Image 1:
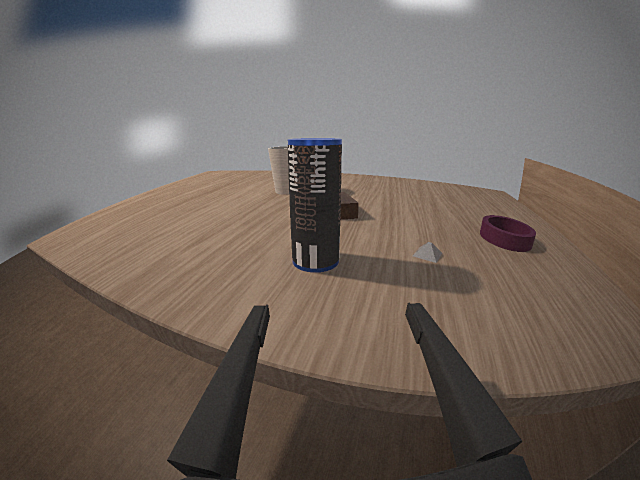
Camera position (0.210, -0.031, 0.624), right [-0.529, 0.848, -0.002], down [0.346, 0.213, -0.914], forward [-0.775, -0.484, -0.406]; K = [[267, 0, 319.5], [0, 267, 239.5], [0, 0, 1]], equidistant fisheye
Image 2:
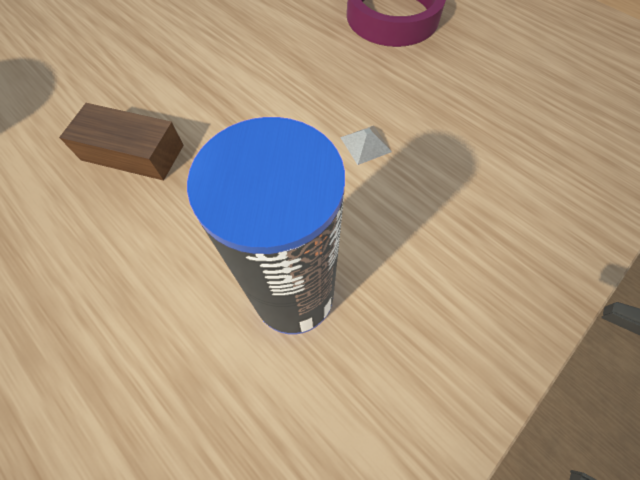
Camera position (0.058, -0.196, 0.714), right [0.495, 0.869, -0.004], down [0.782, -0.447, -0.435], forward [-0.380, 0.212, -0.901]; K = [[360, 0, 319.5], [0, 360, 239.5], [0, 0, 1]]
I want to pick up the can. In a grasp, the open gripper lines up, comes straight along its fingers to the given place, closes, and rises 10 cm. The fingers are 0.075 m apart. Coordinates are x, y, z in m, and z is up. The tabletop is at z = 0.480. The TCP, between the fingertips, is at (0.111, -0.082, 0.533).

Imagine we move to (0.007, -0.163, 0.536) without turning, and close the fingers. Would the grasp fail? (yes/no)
yes

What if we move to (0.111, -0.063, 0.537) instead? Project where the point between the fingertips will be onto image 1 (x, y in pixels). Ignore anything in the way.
(372, 317)
